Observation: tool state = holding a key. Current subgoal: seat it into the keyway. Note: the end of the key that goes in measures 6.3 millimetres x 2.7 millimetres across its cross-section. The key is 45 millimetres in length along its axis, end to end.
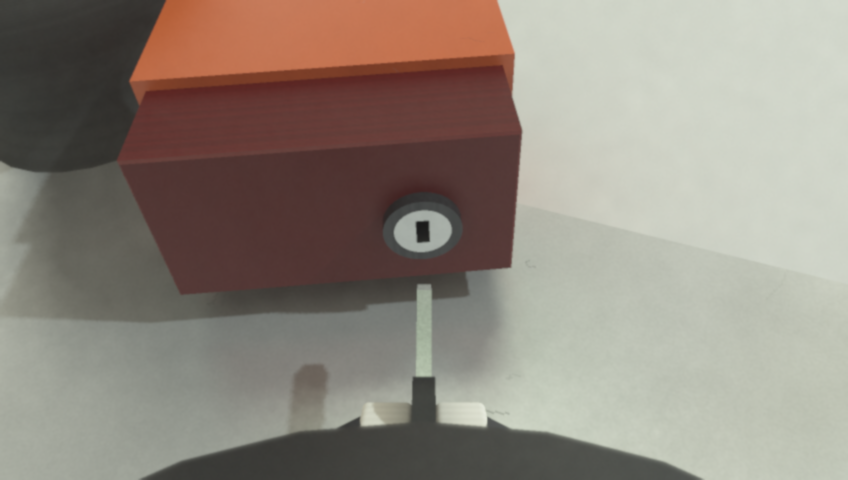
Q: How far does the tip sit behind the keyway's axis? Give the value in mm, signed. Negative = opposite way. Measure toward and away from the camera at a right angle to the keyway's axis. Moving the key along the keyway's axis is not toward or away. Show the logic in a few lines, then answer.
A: Tip at (424, 287), keyway at (422, 231)
Gap along the axis ≈ 15.4 mm
Pushed straight in, it lands at (419, 232)
Its miss has a component of 0.7 px away from the viewer
Scale that way ≈ 3.35 px/mm
Offset = 0.7 / 3.35 = 0.2 mm
Answer: 0.2
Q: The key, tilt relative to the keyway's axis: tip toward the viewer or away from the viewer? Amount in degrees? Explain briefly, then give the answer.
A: If it were straight, the key would be seen about 49° from end-on
It's seen about 52° from end-on
Its tail end leans 52 - 49 = 3° away from the viewer, so its tip points toward the viewer
Answer: 3 degrees toward
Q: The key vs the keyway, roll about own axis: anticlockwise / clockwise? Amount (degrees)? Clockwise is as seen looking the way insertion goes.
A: 2 degrees clockwise
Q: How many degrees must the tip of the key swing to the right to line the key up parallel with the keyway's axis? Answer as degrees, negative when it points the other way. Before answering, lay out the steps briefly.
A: Tip at (424, 287)
20 mm back along its center line: (423, 377)
If it were straight, that would be at (432, 373)
The difference has a component of 9.0 px to the left
At about 5.69 px/mm, that's 9.0 / 5.69 = 1.6 mm
Its tail end leans asin(1.6 / 20) = 5° that way, so its tip points to the right
Answer: -5
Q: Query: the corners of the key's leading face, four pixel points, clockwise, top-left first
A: (417, 284), (431, 284), (431, 290), (417, 290)
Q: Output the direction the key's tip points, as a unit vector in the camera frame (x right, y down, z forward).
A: [0.00, -0.75, 0.66]
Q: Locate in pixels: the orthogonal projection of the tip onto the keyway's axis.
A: (428, 286)
